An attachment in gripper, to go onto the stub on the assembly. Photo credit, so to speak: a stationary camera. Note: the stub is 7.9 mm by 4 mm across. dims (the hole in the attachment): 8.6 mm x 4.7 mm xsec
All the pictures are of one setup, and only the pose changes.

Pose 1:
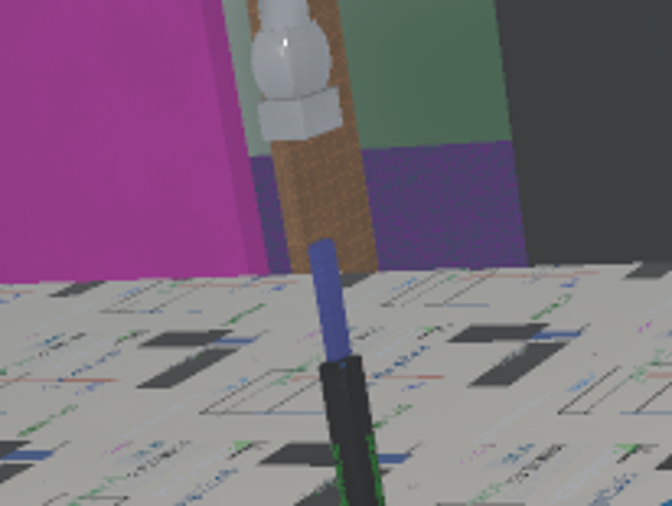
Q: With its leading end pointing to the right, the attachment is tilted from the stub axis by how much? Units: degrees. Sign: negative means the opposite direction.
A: 0
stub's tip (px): [320, 241]
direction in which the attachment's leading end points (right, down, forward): [0.14, 0.90, 0.41]

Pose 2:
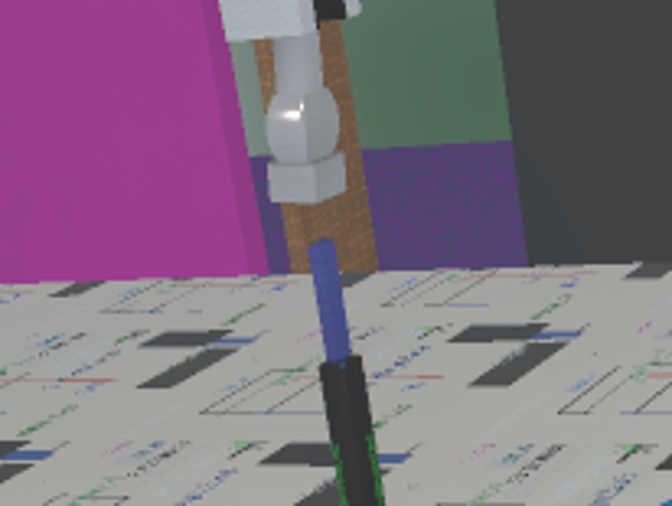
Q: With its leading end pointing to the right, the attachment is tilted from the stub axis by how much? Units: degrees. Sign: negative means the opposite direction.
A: -5
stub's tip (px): [320, 241]
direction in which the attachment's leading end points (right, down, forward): [0.06, 0.90, 0.43]

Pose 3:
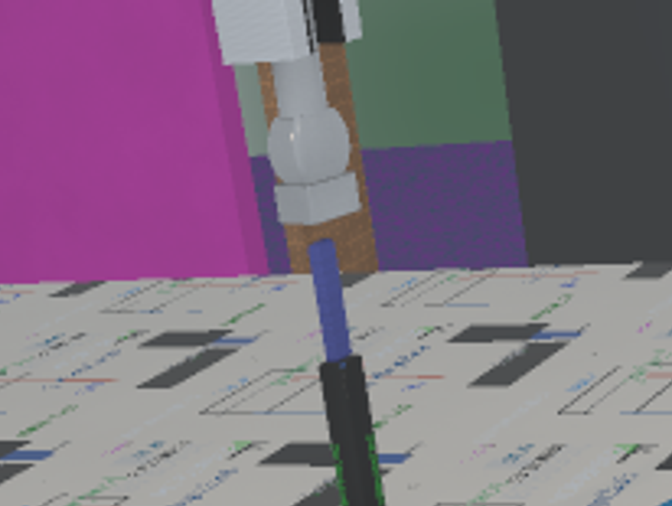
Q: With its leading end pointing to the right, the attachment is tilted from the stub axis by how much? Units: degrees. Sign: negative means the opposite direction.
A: 0
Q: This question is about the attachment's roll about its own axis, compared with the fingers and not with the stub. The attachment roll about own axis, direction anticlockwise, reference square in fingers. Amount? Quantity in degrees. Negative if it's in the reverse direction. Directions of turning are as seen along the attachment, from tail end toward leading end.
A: -13
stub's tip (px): [320, 241]
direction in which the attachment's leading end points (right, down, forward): [0.14, 0.90, 0.41]

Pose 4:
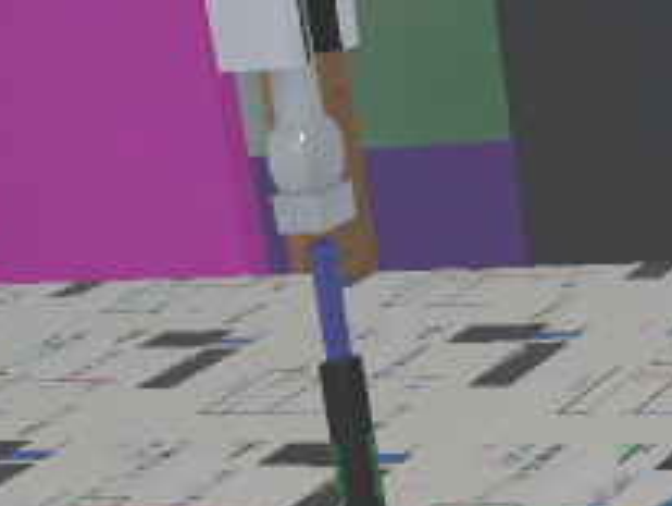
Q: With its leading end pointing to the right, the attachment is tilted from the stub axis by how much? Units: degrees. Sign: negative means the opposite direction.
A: 0
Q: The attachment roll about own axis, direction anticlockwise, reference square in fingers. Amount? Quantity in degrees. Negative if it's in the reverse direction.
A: 0
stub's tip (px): [320, 241]
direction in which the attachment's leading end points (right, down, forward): [0.14, 0.90, 0.42]

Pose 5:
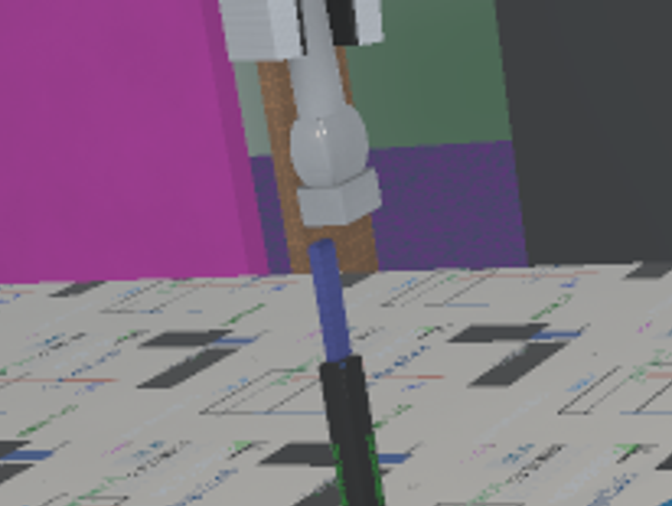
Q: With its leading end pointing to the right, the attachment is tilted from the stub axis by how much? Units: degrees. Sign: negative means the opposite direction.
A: 2
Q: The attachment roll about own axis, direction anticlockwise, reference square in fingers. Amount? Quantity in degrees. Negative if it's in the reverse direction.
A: 20
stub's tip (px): [320, 241]
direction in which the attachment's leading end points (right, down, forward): [0.18, 0.88, 0.45]

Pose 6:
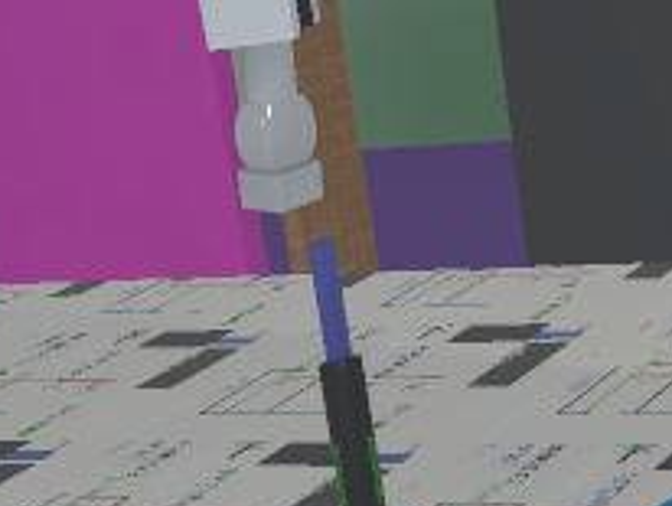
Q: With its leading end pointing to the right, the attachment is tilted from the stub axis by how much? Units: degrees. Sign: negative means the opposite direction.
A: -4
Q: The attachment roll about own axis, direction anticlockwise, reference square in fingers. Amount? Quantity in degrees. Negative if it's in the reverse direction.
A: -29
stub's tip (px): [320, 241]
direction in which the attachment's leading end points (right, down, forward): [0.06, 0.87, 0.48]

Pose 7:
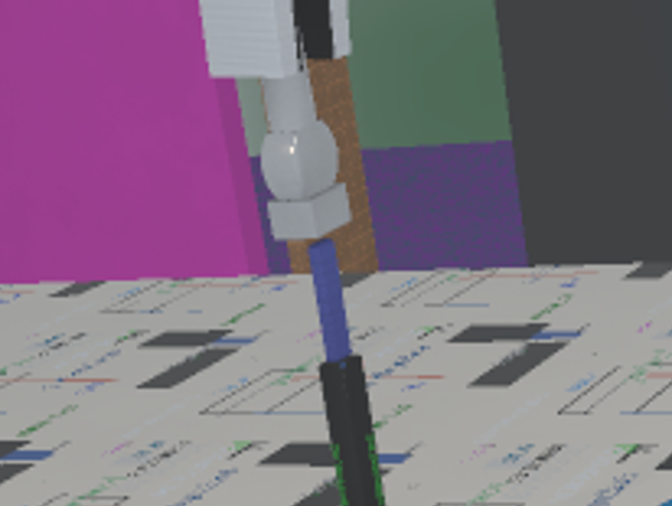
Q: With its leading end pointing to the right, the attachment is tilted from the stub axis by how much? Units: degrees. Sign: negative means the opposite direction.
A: 1
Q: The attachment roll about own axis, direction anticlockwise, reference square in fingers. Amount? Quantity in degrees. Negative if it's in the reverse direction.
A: 0
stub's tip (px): [320, 241]
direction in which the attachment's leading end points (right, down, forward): [0.16, 0.88, 0.44]

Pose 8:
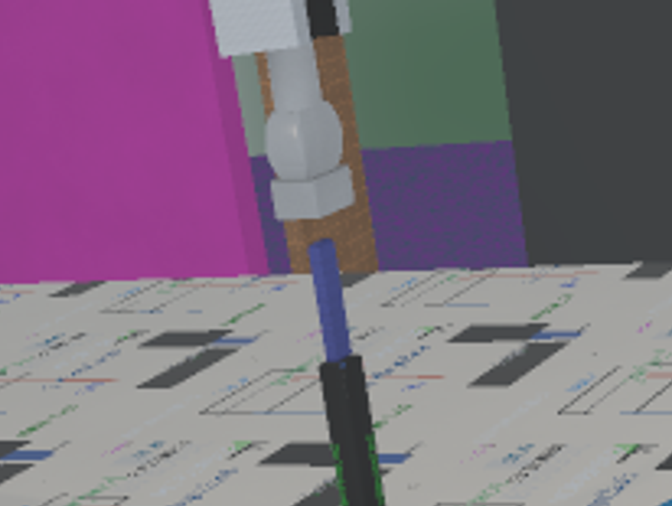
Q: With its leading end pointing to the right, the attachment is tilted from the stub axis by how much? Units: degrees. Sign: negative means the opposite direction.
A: 0
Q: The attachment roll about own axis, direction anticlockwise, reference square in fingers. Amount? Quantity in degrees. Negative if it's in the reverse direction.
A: -10
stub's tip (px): [320, 241]
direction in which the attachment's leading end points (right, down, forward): [0.14, 0.90, 0.42]
